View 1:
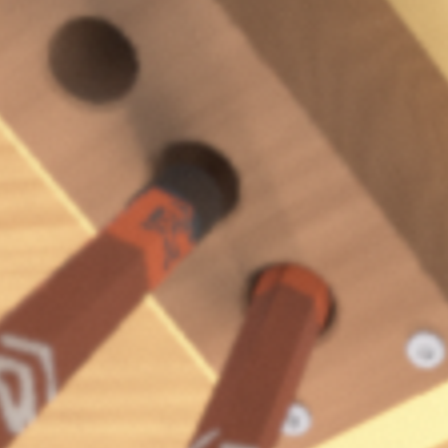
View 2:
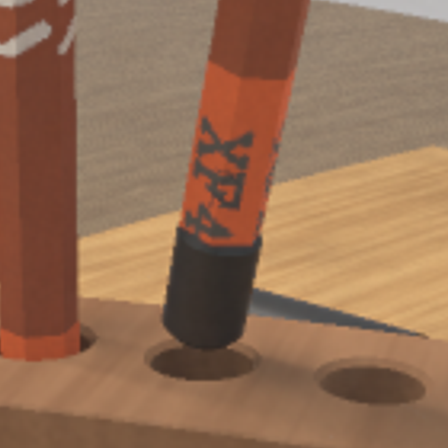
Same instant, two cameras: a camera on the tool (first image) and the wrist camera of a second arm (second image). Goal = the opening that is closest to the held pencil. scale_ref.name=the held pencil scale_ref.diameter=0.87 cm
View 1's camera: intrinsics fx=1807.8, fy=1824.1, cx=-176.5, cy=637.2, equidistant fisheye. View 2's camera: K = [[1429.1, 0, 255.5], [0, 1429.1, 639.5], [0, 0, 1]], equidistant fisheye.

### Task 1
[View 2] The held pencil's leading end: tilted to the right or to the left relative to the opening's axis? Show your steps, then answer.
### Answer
Leading end at x=201, y=331
30 mm back along its center line: x=251, y=71
If it were straight, that would be at x=207, y=49
The difference has a component of 43.1 px to the right
At about 10.53 px/mm, that's 43.1 / 10.53 = 4.1 mm
Its tail end leans asin(4.1 / 30) = 8° that way, so its leading end points to the left
Final answer: Left
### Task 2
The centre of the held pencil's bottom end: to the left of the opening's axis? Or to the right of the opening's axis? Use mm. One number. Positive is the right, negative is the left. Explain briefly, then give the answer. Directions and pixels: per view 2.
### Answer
Leading end at x=201, y=331, opening at x=202, y=357
Gap along the axis ≈ 2.9 mm
Pushed straight in, it lands at x=201, y=356
Its miss has a component of 1.0 px to the left
Scale that way ≈ 9.49 px/mm
Offset = 1.0 / 9.49 = 0.1 mm
Final answer: -0.1
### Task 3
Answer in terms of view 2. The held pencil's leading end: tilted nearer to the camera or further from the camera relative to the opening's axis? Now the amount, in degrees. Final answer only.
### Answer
12° further
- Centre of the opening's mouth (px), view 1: x=193, y=186
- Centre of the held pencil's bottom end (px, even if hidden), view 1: x=186, y=199
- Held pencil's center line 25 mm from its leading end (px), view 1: x=127, y=257
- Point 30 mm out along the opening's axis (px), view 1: x=120, y=321
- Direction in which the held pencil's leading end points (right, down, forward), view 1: [0.42, -0.44, 0.79]
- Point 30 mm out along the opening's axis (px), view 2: x=208, y=78
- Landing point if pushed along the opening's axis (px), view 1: x=193, y=188
